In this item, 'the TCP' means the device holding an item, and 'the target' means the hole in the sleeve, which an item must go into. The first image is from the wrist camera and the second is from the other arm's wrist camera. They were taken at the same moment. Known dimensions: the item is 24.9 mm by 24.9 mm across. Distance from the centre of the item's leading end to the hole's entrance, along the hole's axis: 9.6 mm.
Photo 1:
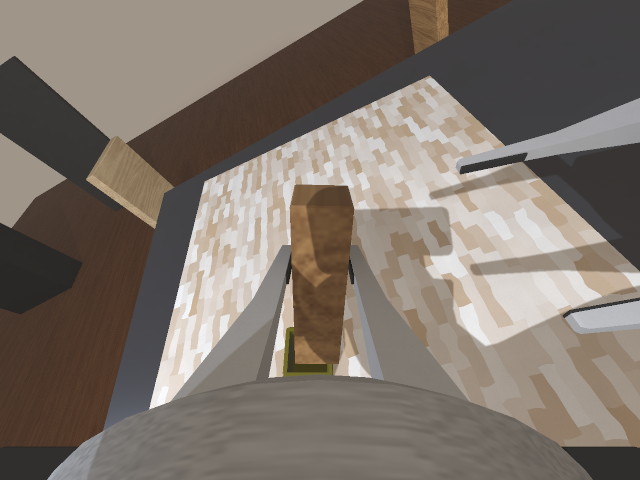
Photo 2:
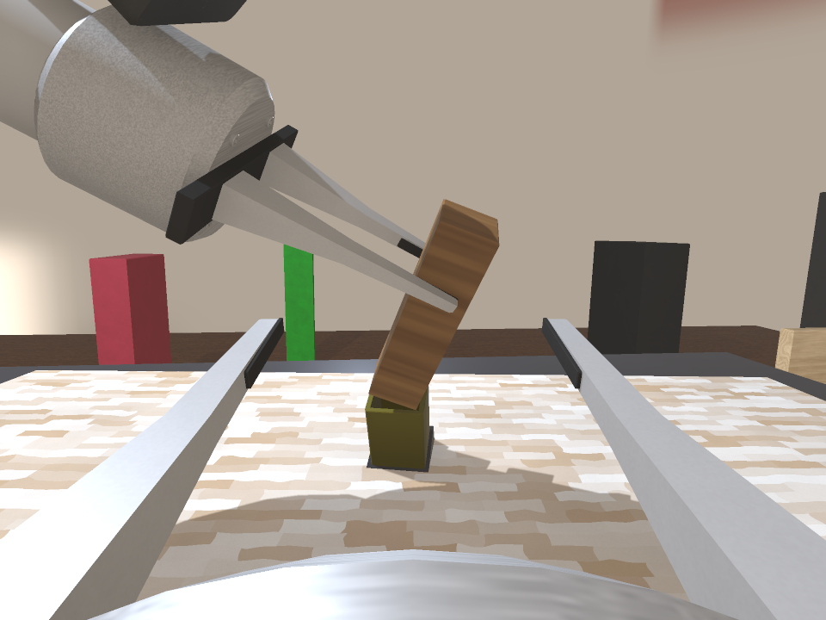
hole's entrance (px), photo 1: (308, 350)
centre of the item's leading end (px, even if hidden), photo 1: (317, 346)
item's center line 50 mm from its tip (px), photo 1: (319, 282)
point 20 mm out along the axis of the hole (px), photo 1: (307, 340)
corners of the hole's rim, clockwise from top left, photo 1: (289, 330), (327, 330), (328, 372), (286, 372)
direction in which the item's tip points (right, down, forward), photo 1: [-0.03, 0.86, 0.52]
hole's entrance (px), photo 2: (397, 392)
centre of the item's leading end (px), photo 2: (395, 385)
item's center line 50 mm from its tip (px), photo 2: (429, 311)
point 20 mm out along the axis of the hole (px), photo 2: (395, 363)
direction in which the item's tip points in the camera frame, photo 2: [-0.33, 0.77, 0.55]
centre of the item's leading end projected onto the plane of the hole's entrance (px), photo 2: (396, 399)
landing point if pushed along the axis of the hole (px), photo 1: (317, 350)

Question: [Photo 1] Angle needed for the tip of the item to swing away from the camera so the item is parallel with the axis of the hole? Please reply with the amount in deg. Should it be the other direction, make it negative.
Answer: 21

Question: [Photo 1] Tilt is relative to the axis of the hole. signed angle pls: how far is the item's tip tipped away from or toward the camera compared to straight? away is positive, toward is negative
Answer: -21°

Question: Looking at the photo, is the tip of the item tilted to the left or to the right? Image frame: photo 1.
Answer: To the left.

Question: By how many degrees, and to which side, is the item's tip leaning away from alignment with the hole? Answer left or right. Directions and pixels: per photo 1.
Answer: 3 degrees, left
